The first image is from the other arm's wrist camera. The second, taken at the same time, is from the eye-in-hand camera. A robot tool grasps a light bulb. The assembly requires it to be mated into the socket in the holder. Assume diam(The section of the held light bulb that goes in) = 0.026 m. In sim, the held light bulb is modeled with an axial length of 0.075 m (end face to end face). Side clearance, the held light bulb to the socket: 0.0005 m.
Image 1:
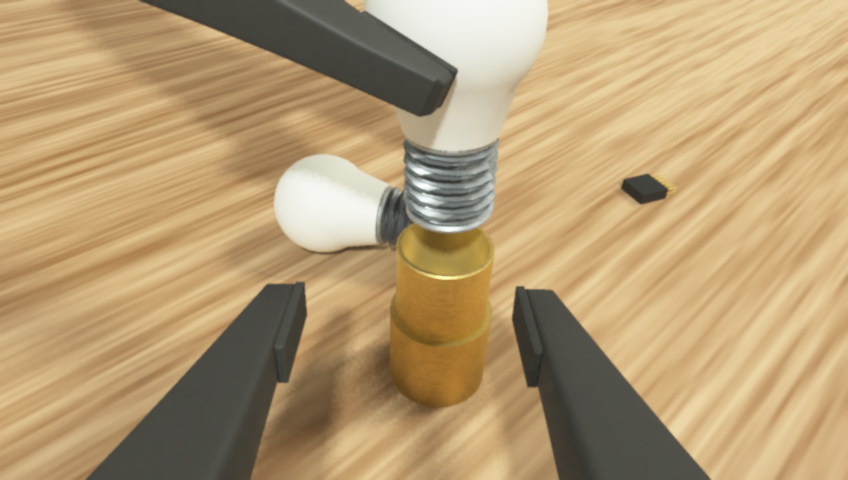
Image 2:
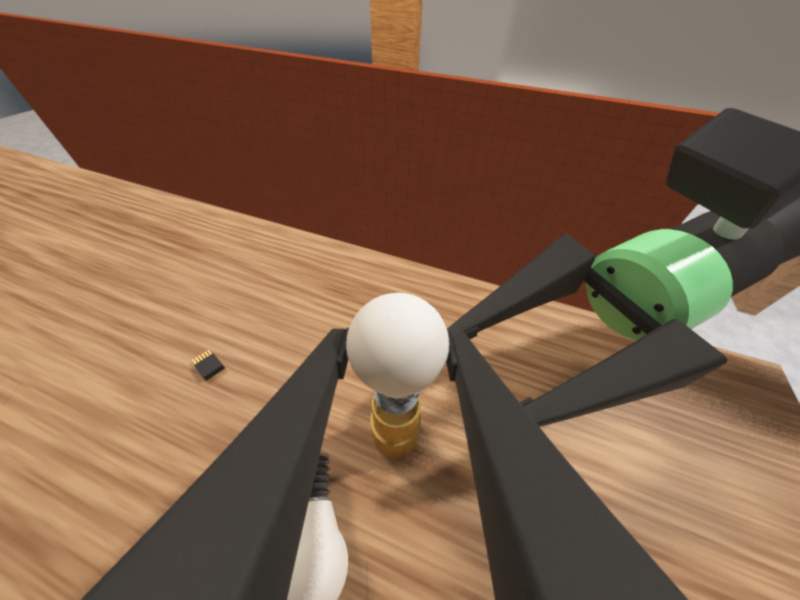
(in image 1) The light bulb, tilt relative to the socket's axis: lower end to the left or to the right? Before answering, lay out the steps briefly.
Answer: Lower end at (448, 209)
50 mm back along its center line: (454, 34)
If it were straight, that would be at (461, 36)
The difference has a component of 7.6 px to the left
At about 4.23 px/mm, that's 7.6 / 4.23 = 1.8 mm
Its back end leans asin(1.8 / 50) = 2° that way, so its lower end points to the right
Answer: Right
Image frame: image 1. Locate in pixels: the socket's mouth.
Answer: (445, 245)
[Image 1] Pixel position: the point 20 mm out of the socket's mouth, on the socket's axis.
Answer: (449, 189)
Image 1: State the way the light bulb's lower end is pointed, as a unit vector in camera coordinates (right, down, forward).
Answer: [0.00, 0.80, 0.60]
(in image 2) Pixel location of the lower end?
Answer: (396, 392)
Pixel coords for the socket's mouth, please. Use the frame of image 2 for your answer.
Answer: (396, 402)
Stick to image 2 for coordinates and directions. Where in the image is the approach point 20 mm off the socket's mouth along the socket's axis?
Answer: (396, 387)
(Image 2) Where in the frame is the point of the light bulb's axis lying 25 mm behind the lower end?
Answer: (397, 373)
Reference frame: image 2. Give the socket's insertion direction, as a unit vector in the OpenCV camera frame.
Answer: [-0.04, 0.65, 0.76]
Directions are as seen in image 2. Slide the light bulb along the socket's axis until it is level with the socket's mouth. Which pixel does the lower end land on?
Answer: (396, 402)
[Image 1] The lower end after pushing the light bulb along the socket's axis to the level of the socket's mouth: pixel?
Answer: (446, 245)
